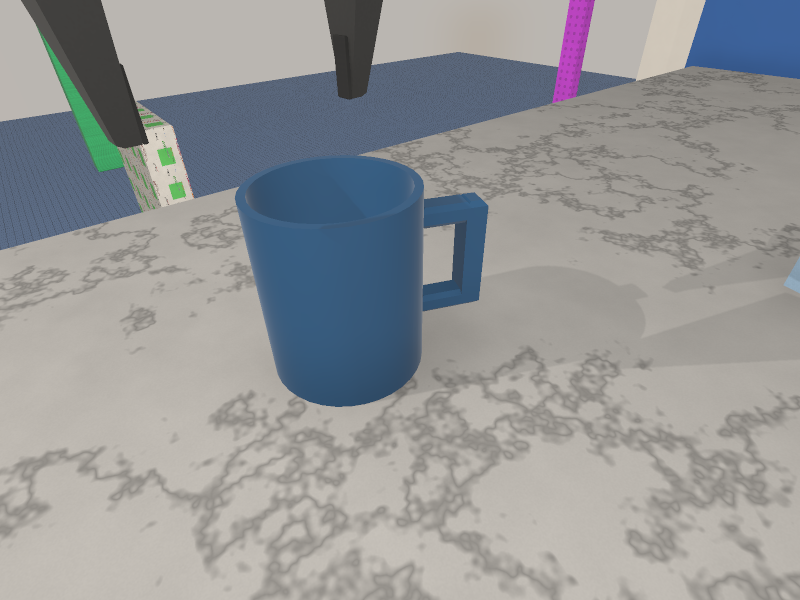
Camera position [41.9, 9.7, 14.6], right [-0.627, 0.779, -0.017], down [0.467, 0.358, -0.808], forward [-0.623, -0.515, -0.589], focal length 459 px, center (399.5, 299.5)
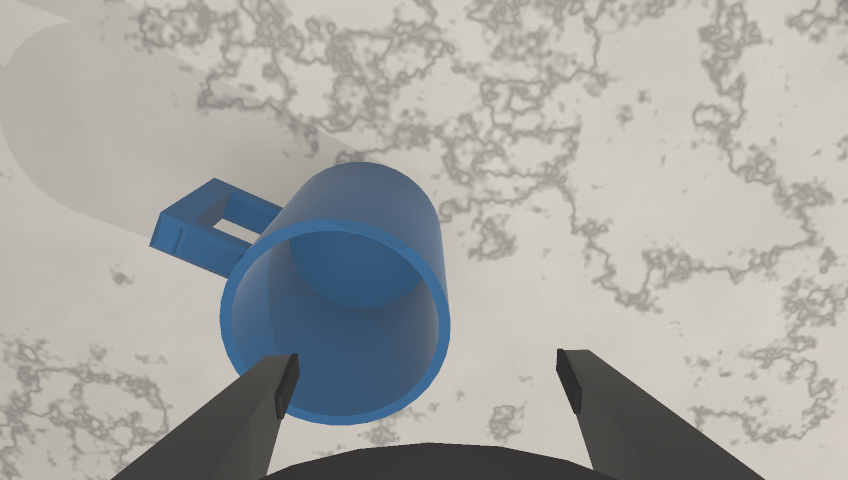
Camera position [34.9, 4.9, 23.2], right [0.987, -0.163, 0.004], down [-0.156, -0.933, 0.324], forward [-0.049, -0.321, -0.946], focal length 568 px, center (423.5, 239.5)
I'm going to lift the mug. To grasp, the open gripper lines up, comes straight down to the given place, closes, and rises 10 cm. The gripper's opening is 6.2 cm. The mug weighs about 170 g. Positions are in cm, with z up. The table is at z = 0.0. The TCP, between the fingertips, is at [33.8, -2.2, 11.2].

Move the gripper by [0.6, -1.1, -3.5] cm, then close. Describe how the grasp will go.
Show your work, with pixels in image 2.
Open fingertips: [351, 331] and [554, 327]
Their height above the table: 7.7 cm
Way in: clear.
The fingers overlap it by 0.5 cm from their tips.
Width at the pads: 0.4 cm
Once gripped, the pads press on it head-on.
Weight: about 170 g
Center of mass: [337, 263], 3.8 cm horizontally from the middle of where it's gripped
The pads can hold that.
Answer: It's held firmly, and lifts cleanly.

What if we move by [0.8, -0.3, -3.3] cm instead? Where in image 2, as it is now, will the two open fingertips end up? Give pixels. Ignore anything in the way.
[349, 309] and [559, 305]

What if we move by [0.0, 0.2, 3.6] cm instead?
[255, 459] and [600, 453]

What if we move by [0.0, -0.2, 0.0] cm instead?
[300, 370] and [557, 365]

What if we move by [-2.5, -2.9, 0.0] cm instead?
[230, 472] and [469, 468]

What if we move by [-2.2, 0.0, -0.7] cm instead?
[219, 361] and [463, 357]

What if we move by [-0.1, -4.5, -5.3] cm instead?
[356, 394] and [531, 391]
